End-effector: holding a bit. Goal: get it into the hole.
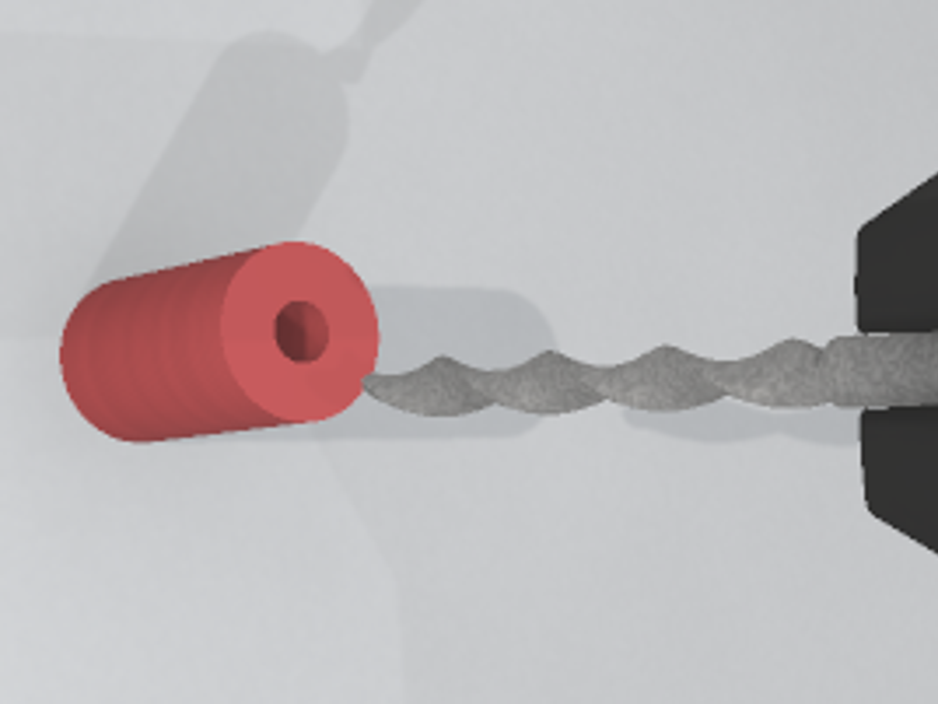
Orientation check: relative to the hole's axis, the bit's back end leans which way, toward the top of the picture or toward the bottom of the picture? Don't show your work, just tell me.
Down
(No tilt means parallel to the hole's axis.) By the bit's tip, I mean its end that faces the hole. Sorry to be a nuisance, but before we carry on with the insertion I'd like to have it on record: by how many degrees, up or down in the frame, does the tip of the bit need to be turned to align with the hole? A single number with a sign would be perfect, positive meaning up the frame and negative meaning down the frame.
-3.8°
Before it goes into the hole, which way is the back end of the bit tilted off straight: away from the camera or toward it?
The back end is tilted 5.5° away from the camera.
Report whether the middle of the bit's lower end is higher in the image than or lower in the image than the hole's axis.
Lower
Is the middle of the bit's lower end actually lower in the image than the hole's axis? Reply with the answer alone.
Yes
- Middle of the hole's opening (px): (301, 331)
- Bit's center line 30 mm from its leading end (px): (840, 371)
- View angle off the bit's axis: 39.3°
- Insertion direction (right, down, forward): [-0.69, 0.06, 0.72]
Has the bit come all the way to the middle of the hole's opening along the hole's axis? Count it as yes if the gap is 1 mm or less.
No
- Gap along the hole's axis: 7.5 mm
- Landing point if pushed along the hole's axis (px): (304, 399)
